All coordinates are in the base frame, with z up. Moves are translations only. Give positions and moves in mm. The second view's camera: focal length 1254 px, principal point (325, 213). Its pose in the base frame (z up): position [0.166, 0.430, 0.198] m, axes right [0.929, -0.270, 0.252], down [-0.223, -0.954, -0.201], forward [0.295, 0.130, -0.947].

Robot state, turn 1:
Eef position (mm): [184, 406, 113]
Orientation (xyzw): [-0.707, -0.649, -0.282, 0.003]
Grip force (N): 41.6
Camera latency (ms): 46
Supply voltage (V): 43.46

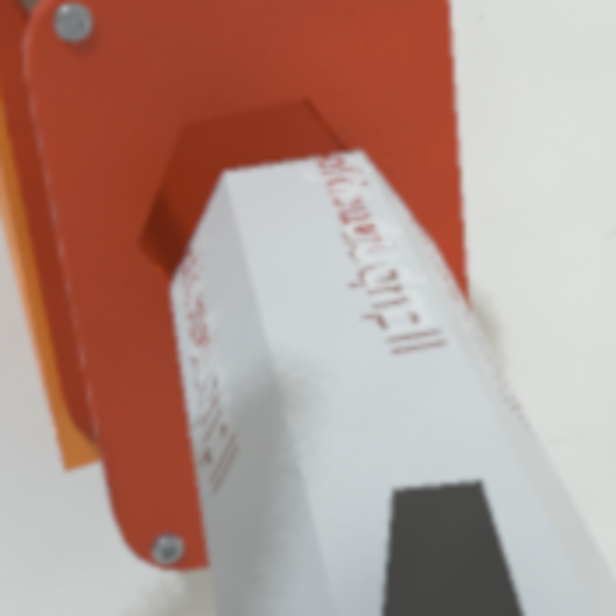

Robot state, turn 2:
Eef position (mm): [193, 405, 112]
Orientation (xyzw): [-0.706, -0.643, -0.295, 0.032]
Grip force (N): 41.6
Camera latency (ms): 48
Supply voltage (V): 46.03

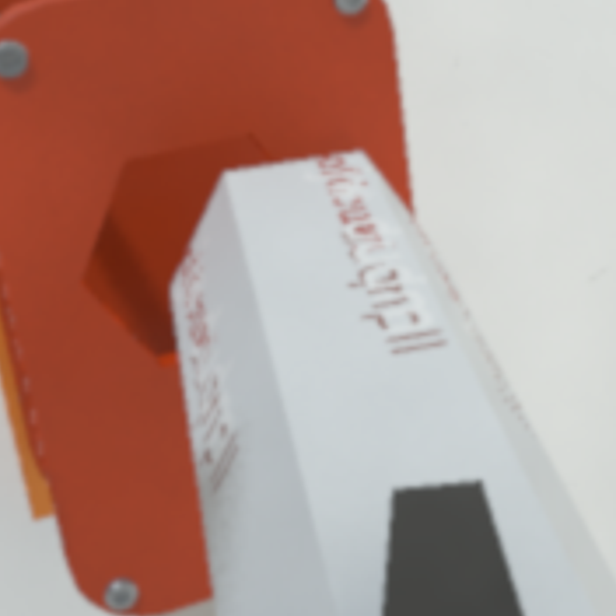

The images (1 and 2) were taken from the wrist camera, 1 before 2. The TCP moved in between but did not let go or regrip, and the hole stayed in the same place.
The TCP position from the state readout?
[193, 405, 112]
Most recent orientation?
[-0.706, -0.643, -0.295, 0.032]
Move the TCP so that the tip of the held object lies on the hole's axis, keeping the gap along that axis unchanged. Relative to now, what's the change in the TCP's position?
[-8, 0, 0]
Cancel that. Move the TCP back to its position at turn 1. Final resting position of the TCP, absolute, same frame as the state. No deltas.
[184, 406, 113]
